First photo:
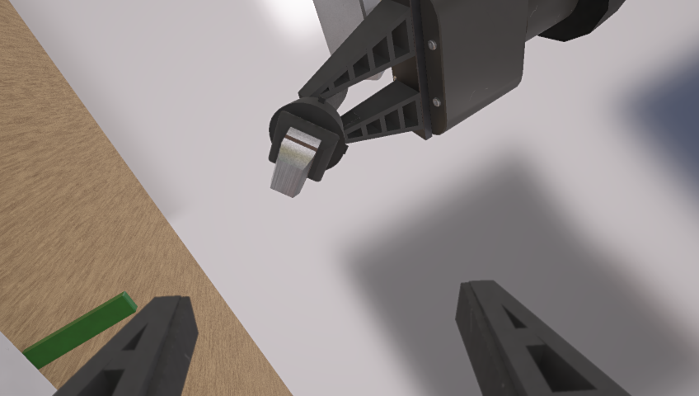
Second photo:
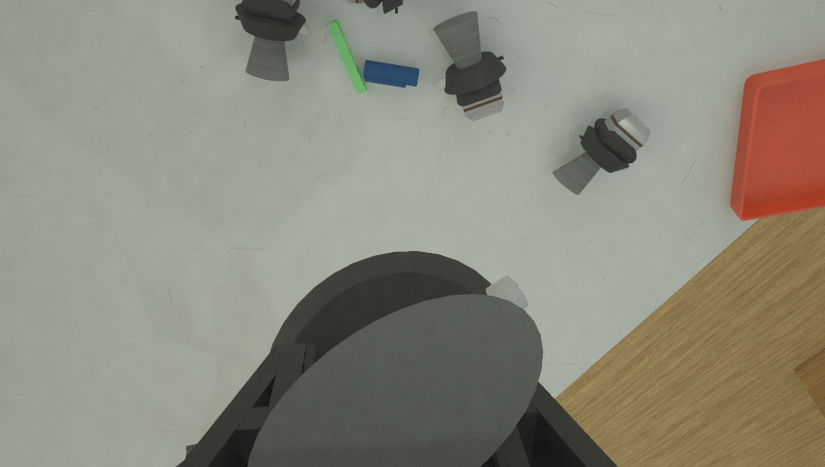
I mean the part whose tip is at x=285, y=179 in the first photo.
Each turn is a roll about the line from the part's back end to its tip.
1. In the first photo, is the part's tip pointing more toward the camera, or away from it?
toward
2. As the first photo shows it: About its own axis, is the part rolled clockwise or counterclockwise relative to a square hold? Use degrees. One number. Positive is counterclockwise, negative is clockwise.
-30
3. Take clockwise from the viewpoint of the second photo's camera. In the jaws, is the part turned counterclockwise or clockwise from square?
counterclockwise
